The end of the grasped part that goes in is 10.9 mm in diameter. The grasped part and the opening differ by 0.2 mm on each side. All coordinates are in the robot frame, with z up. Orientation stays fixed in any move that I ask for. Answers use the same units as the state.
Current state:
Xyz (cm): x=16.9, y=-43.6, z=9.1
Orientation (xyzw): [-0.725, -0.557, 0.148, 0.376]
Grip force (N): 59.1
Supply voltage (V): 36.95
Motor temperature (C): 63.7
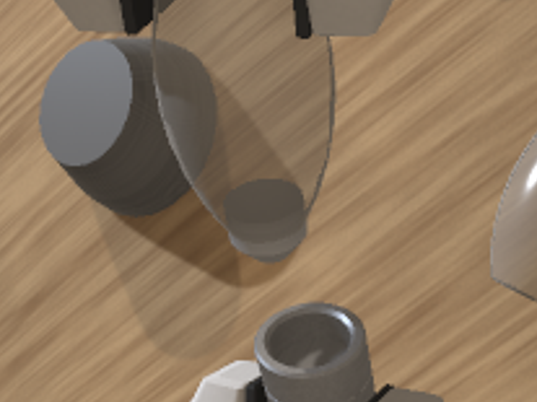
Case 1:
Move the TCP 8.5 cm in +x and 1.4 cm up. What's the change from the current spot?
x=8.5, y=0.0, z=1.4
